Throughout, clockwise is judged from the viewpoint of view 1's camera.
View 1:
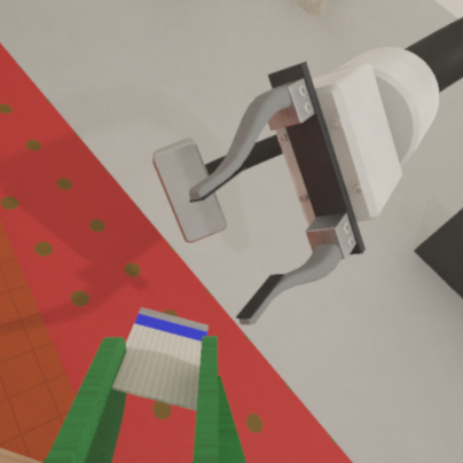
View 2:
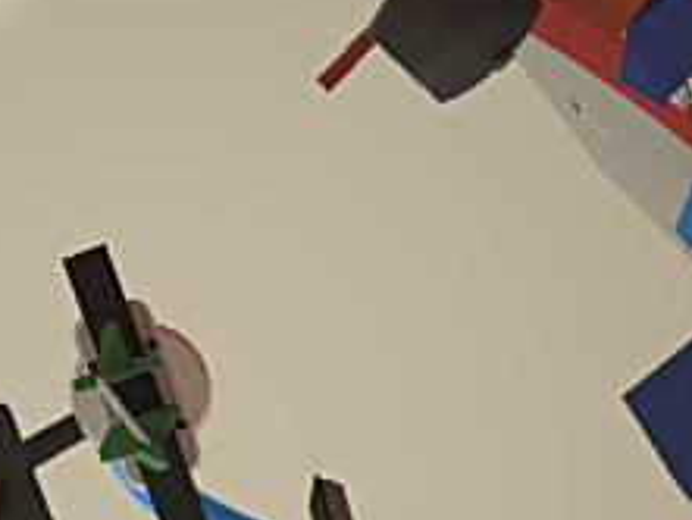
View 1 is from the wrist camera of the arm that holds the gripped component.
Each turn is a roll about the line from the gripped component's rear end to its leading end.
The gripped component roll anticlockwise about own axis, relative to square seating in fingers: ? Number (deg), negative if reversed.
-16
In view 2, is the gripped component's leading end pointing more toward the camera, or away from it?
Toward
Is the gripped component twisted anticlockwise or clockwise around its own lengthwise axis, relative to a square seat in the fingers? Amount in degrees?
16° clockwise
